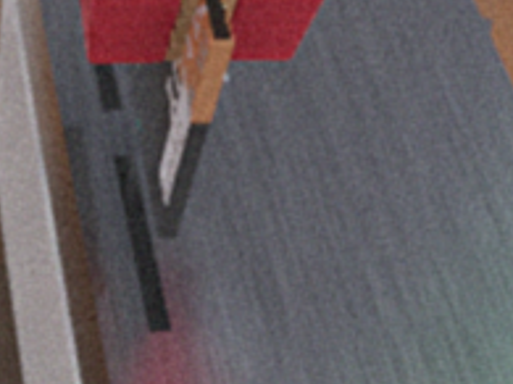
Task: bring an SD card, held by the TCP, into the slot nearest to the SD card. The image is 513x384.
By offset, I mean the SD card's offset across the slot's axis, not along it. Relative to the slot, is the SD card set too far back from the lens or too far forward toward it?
Too far back from the lens, 8.7 mm.
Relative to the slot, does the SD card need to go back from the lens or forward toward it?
Forward toward the lens, 8.7 mm.
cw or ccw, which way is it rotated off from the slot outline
cw
